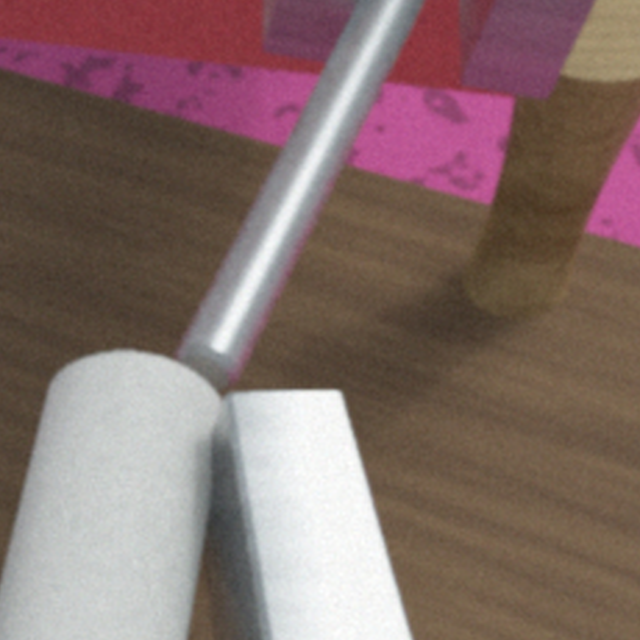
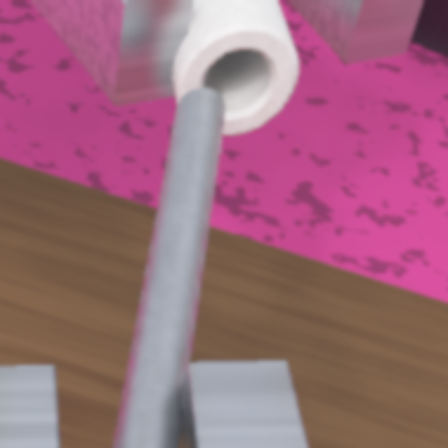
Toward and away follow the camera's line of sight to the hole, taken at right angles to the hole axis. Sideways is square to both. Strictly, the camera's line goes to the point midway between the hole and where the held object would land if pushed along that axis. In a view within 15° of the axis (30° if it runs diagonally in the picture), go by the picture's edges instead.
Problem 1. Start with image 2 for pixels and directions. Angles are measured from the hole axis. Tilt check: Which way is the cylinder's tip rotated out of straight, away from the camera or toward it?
The tip is rotated 6° away from the camera.
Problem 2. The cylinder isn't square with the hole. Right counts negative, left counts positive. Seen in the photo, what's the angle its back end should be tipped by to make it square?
-12°
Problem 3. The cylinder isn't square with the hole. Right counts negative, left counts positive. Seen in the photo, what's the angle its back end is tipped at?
12°
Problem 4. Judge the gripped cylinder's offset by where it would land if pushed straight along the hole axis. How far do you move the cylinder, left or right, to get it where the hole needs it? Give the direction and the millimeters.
3.3 mm right
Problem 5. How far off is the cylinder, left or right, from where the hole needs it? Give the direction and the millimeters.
3.3 mm left
